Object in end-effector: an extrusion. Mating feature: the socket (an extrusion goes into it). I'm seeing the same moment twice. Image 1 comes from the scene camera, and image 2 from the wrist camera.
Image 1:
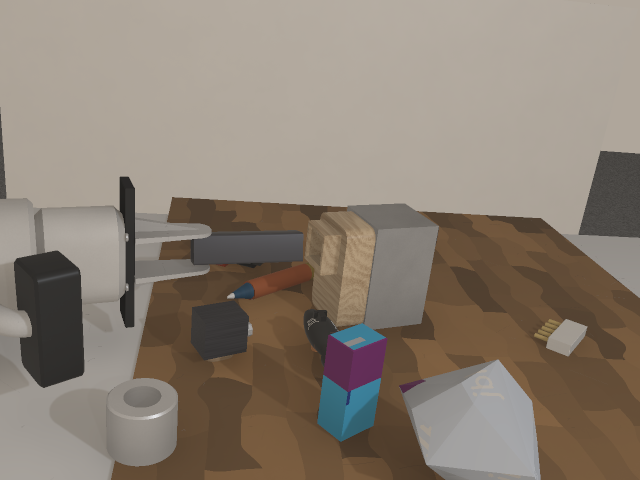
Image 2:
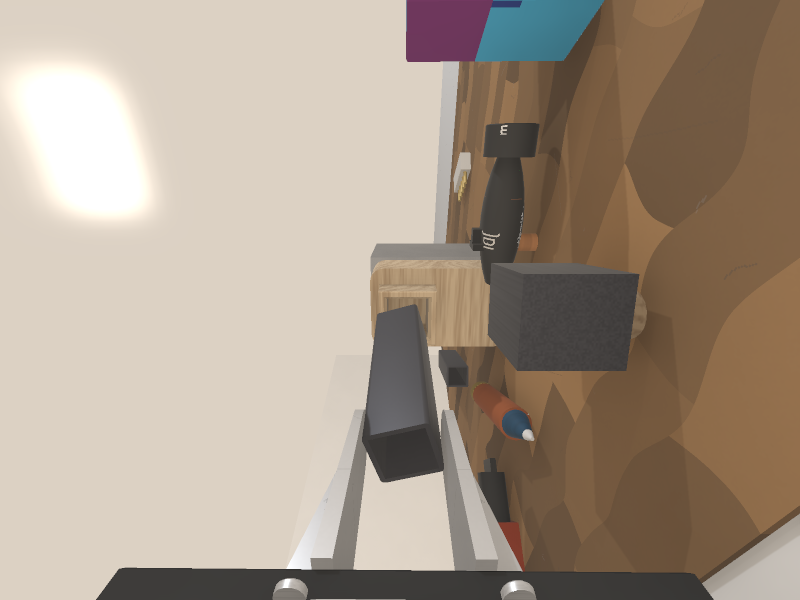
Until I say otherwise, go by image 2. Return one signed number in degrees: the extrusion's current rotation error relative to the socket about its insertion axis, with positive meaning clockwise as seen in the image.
-16

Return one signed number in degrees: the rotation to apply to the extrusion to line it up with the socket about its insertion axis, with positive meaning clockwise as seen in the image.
16

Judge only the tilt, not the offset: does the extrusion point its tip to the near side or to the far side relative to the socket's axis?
Near side

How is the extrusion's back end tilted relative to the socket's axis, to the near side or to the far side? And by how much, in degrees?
7 degrees to the far side

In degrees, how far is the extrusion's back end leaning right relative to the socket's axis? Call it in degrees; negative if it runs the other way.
1

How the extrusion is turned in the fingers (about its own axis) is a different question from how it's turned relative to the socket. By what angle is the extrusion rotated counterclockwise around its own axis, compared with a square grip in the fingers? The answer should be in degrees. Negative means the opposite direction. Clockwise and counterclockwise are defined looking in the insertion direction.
16

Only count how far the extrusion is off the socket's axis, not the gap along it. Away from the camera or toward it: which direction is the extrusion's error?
Toward the camera.

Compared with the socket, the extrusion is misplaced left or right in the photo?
Left

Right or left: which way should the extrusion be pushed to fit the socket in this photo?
It should be pushed to the right.
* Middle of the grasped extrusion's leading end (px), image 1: x=299, y=245
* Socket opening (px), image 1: x=314, y=247
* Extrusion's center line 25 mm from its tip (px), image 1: x=264, y=246
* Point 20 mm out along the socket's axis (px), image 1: x=287, y=249
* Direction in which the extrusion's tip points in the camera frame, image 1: [0.96, -0.03, 0.29]
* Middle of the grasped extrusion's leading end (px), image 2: x=401, y=326
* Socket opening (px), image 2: x=407, y=319
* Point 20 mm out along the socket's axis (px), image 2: x=408, y=335
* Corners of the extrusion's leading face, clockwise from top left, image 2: x=375, y=314, x=416, y=303, x=426, y=338, x=388, y=348
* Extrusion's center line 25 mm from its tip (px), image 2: x=402, y=356
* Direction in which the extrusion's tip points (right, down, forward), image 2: [0.00, -0.43, 0.90]
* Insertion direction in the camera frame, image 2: [0.01, -0.32, 0.95]
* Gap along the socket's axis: 0.012 m
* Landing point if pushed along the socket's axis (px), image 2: x=402, y=317
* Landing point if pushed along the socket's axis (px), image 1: x=315, y=244
